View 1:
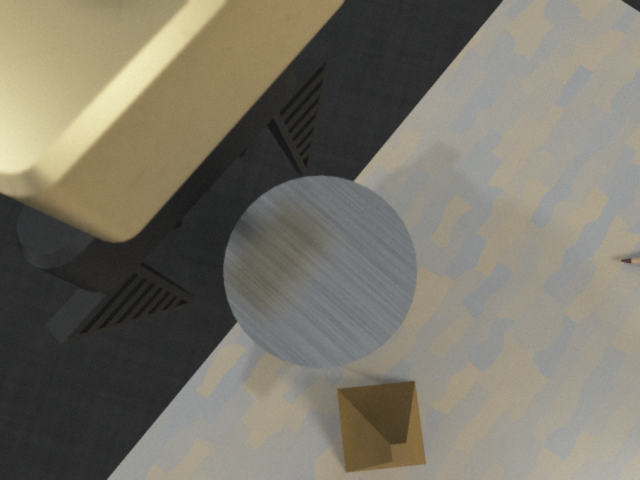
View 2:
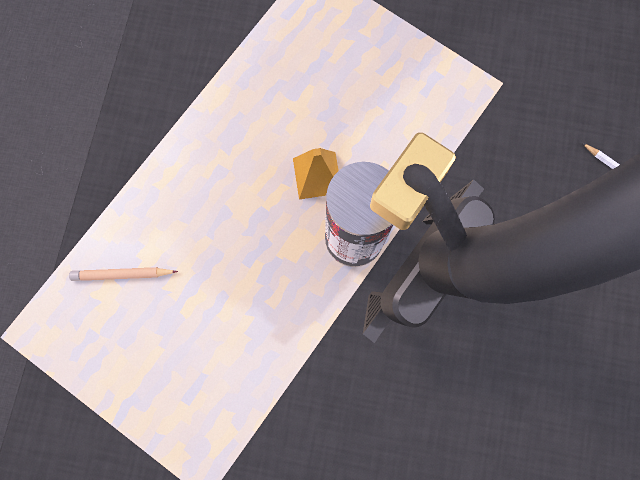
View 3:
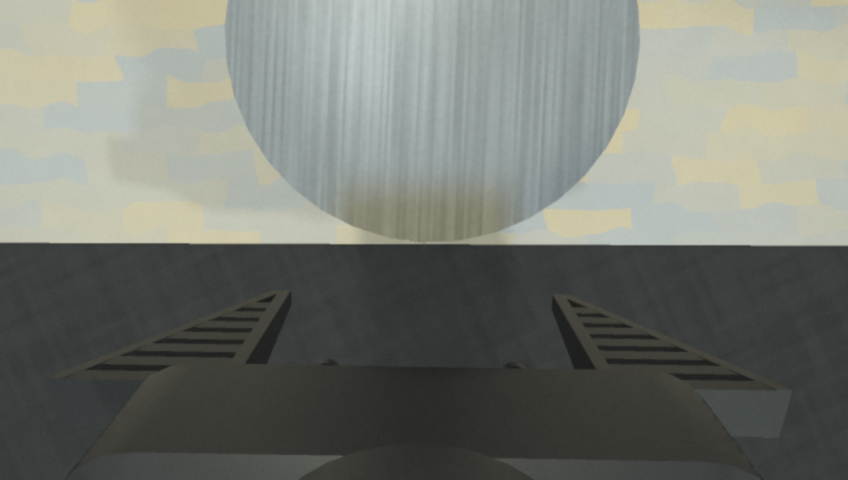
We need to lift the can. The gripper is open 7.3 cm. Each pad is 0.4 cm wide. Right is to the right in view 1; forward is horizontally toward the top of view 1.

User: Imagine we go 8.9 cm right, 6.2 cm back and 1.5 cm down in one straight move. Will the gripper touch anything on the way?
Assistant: Yes
